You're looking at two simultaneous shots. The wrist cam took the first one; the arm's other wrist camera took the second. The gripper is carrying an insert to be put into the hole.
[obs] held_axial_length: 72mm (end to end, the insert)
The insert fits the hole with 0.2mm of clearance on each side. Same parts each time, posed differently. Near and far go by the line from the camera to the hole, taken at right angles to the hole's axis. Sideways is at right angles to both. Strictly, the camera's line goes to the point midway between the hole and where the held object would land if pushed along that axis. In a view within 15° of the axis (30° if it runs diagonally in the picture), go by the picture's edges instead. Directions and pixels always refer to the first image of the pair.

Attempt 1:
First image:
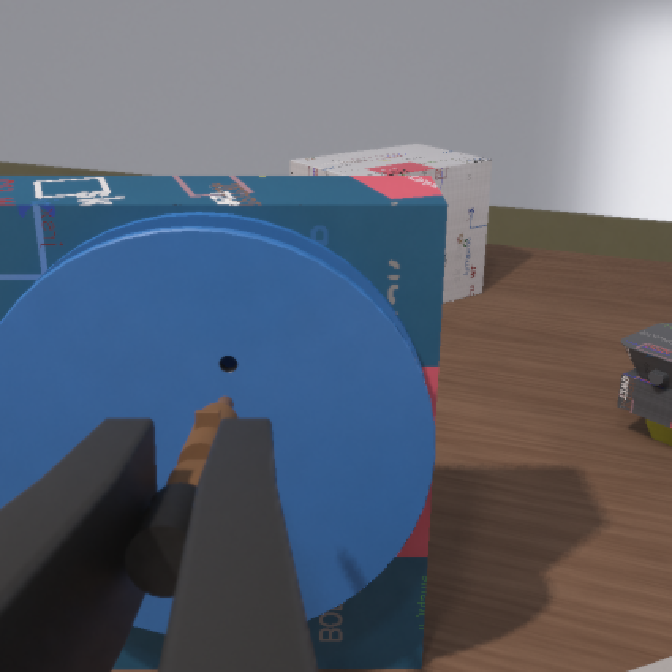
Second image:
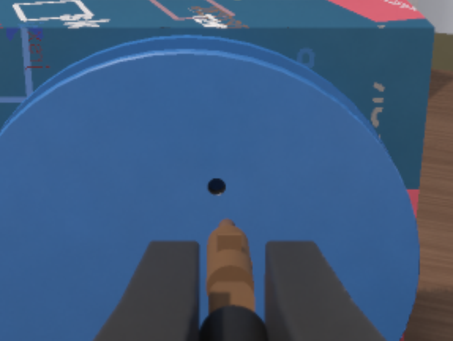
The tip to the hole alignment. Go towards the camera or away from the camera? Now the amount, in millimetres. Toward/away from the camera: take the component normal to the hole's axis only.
Away, 3 mm

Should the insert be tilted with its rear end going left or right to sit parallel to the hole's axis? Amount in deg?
Right, 2.8°

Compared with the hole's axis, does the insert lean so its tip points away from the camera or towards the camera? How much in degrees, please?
Away, 10.2°
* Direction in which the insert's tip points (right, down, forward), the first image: [0.00, -0.20, 0.98]
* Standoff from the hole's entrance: 25 mm

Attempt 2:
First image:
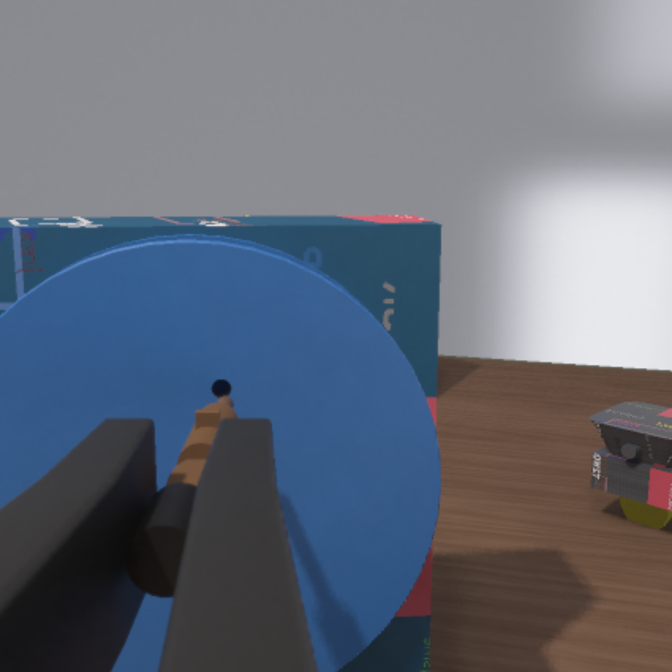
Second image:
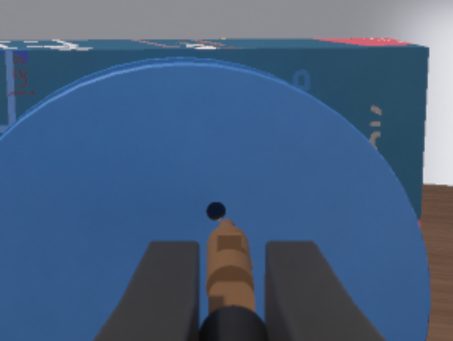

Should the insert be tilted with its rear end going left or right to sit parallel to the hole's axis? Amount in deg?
Right, 5.2°
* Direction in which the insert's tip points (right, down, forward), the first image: [0.00, -0.20, 0.98]
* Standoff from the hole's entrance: 12 mm

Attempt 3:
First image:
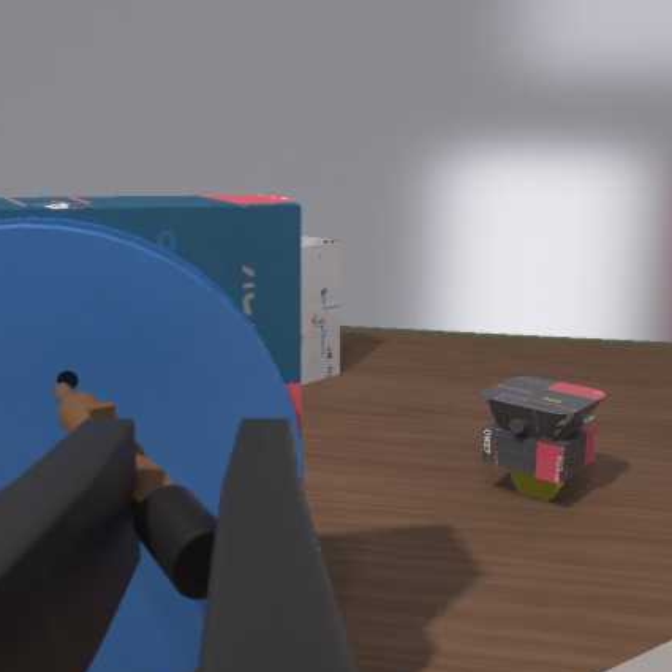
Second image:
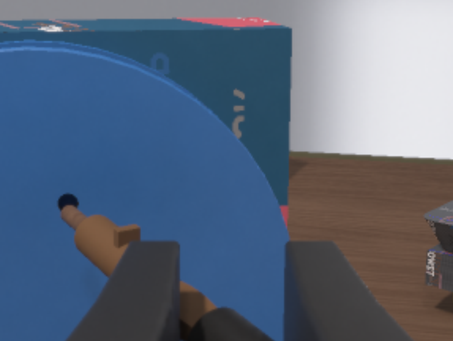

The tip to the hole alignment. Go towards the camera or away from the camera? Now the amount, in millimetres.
Away, 1 mm

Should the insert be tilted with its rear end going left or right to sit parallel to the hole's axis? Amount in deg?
Left, 20.7°
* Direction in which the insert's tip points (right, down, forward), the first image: [-0.51, -0.27, 0.82]
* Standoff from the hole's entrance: 11 mm
